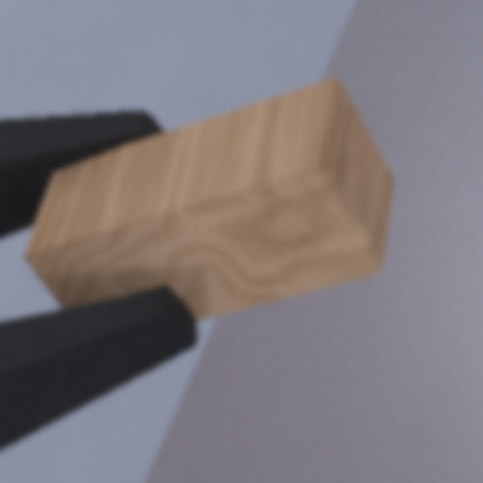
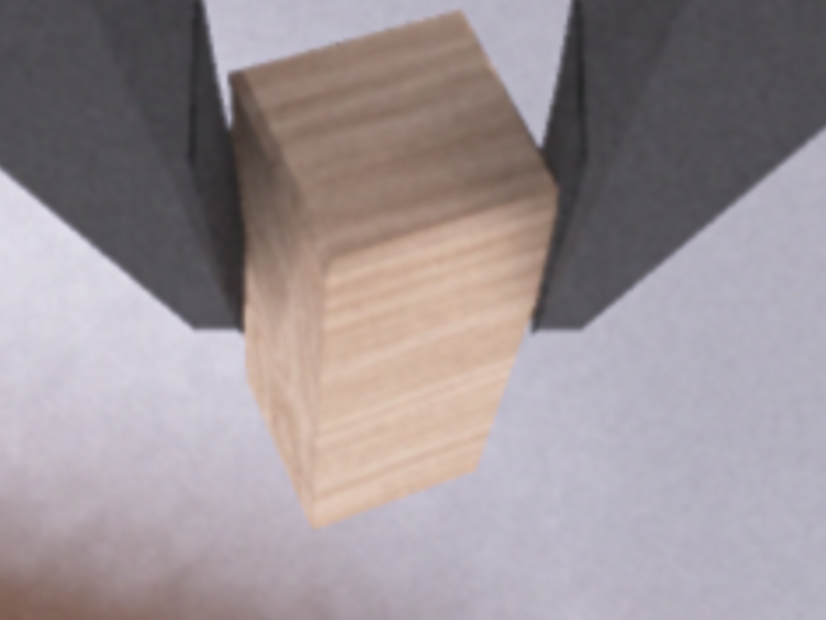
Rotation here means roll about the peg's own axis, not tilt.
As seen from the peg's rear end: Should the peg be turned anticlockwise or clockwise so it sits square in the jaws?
Clockwise
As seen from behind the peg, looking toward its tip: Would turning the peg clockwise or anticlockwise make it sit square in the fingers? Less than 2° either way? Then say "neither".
Clockwise
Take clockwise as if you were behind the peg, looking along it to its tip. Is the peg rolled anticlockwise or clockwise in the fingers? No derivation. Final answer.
Anticlockwise
